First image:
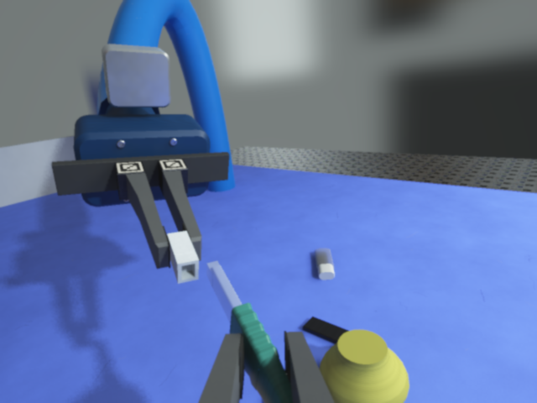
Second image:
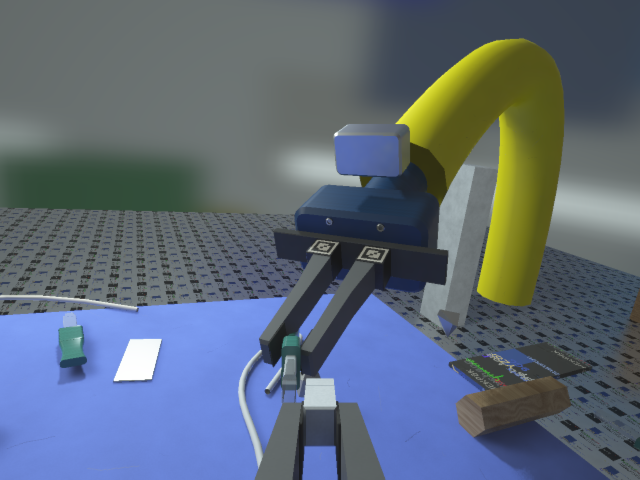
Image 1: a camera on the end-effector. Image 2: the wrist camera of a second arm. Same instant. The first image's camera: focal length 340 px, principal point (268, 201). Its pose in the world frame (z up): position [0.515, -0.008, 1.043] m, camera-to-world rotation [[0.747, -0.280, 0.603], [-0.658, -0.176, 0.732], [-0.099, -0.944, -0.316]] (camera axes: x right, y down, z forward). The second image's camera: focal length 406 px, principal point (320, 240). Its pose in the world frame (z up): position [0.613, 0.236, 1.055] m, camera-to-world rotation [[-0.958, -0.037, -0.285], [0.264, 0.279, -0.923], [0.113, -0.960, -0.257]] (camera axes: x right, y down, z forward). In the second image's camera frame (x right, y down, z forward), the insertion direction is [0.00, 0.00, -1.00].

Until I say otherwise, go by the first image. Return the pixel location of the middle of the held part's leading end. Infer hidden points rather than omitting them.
(211, 267)
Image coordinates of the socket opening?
(188, 271)
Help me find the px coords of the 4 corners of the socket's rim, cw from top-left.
(181, 266), (195, 263), (194, 277), (181, 280)
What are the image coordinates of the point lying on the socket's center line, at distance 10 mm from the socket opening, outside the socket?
(193, 286)
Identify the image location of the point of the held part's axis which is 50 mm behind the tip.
(259, 359)
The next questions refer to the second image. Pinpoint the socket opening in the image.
(320, 395)
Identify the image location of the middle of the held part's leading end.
(289, 394)
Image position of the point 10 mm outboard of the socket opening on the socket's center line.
(320, 384)
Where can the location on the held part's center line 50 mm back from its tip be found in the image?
(291, 357)
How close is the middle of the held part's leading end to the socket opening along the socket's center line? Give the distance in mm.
0.4 mm
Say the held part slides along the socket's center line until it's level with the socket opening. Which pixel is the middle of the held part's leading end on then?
(288, 395)
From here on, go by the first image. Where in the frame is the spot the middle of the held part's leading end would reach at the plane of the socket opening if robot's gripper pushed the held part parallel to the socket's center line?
(211, 267)
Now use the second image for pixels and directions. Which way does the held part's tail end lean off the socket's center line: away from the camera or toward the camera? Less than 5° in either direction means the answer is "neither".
neither
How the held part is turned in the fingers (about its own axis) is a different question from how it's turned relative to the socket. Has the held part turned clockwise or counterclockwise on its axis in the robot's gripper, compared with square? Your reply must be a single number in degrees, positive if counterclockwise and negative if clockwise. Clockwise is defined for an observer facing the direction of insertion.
-8
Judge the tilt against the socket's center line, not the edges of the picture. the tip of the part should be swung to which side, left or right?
left
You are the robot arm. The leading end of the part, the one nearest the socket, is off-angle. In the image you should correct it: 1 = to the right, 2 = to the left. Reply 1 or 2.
2
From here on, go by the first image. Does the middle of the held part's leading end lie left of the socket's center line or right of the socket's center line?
right
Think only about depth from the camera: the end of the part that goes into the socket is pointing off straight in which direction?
Toward the camera
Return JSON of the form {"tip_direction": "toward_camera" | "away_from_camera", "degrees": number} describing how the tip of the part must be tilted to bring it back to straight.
{"tip_direction": "away_from_camera", "degrees": 3}
